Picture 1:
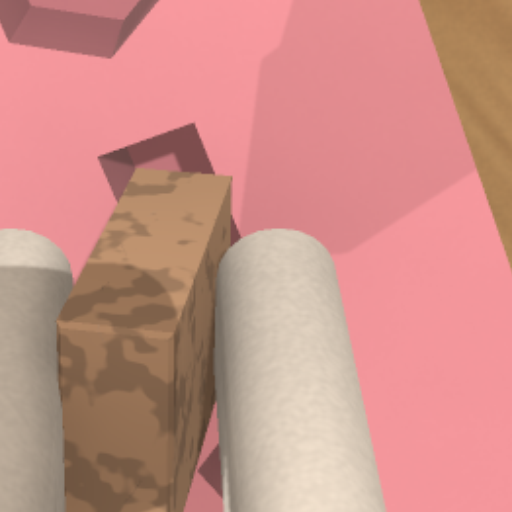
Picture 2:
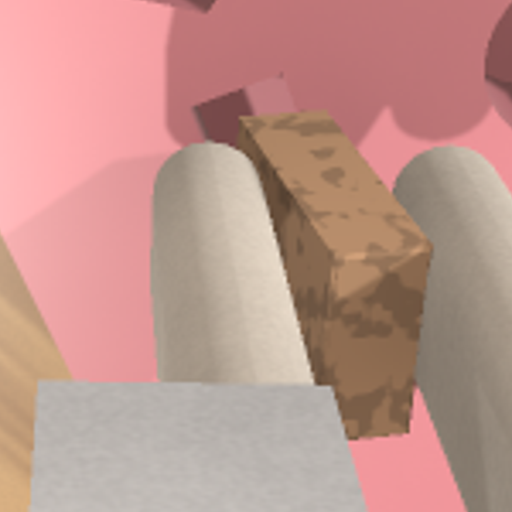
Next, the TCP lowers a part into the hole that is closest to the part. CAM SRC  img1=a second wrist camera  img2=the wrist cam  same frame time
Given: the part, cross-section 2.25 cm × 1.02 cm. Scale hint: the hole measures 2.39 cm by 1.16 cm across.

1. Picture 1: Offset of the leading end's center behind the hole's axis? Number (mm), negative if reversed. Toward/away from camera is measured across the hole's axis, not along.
0.5

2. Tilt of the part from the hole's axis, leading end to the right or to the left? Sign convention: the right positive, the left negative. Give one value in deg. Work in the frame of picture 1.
7.8

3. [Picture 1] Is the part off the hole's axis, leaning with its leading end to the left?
no

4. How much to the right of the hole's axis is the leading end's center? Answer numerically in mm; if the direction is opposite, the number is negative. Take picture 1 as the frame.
0.3

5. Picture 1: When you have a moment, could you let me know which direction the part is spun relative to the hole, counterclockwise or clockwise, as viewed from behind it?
Clockwise

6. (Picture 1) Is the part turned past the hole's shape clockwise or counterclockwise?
clockwise

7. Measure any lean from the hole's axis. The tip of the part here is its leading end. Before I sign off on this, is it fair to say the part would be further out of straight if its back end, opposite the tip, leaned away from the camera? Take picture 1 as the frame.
Yes

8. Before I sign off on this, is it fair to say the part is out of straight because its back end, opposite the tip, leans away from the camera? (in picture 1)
Yes
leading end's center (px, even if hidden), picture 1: (183, 264)
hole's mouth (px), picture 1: (184, 232)
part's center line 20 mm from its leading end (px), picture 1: (145, 362)
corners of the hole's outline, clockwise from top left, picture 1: (97, 156), (194, 122), (268, 305), (175, 336)
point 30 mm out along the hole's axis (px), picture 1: (170, 361)
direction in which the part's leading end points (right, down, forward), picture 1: [0.21, -0.39, 0.90]
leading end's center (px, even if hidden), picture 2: (274, 199)
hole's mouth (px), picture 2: (266, 171)
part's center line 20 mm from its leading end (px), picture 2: (331, 285)
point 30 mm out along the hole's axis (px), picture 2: (310, 314)
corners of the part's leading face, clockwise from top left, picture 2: (241, 118), (320, 112), (305, 274), (231, 282)
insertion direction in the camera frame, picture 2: [-0.05, -0.54, 0.84]
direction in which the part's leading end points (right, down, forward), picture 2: [-0.19, -0.48, 0.86]
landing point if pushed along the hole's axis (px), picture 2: (264, 167)
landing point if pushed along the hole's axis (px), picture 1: (186, 237)

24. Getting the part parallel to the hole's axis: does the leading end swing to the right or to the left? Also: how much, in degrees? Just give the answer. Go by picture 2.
8.7 deg right
